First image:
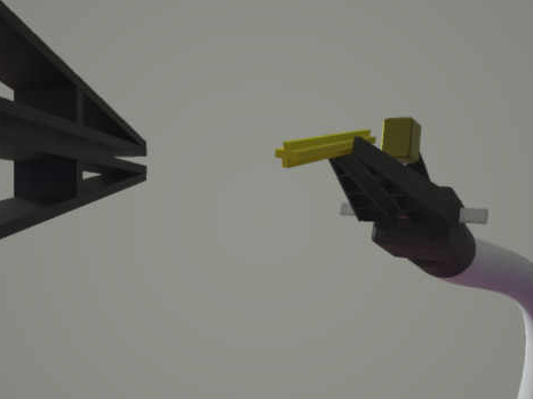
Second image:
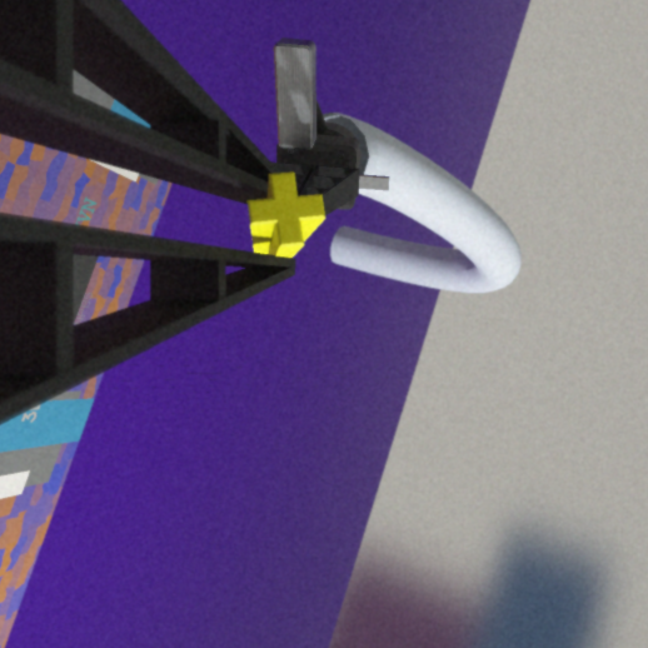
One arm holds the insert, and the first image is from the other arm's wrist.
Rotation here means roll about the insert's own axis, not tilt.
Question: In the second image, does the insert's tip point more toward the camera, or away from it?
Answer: away
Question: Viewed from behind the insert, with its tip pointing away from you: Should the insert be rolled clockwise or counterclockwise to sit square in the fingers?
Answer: clockwise
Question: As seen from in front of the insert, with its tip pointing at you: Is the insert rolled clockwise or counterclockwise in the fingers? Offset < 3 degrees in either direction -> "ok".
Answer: clockwise
